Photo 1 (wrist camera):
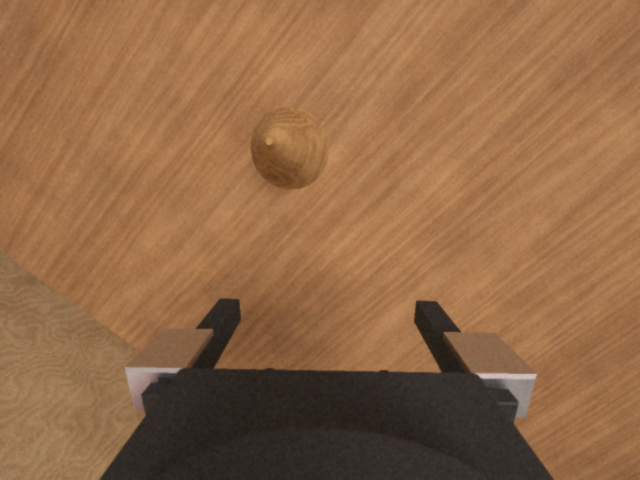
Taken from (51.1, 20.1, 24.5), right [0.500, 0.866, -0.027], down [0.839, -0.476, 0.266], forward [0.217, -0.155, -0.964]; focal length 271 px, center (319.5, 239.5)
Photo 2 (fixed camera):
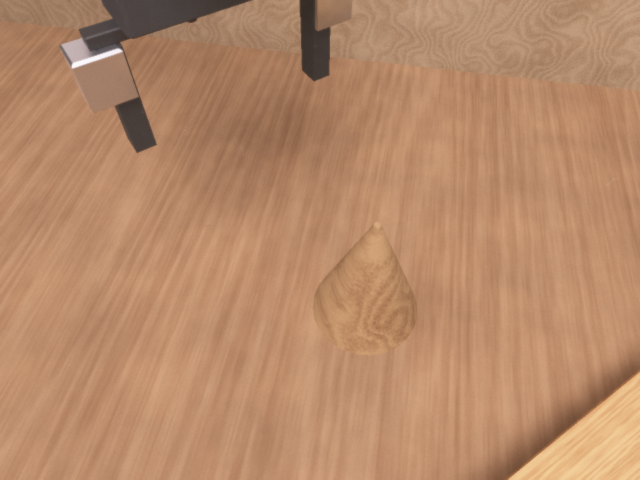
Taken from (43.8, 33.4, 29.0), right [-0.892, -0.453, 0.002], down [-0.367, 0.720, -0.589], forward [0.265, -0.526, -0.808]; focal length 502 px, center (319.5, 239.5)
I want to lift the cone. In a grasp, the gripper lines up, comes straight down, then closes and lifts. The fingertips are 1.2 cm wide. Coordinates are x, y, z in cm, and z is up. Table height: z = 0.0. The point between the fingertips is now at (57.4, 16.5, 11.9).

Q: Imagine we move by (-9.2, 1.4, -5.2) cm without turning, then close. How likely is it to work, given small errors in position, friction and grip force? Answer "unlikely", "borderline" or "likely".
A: likely

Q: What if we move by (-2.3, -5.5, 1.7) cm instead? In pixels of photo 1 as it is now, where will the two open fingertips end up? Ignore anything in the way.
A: (108, 339) and (297, 342)

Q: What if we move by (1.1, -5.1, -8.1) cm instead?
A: (228, 296) and (334, 297)

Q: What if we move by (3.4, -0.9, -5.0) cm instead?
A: (276, 316) and (401, 317)

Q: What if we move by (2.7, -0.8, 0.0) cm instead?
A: (255, 353) and (422, 355)

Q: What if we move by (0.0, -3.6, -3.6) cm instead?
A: (214, 304) and (348, 305)

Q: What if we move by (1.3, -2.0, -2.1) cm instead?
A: (237, 322) and (383, 324)

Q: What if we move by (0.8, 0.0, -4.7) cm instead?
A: (267, 284) and (398, 285)

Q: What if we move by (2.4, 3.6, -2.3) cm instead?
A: (322, 295) and (474, 297)
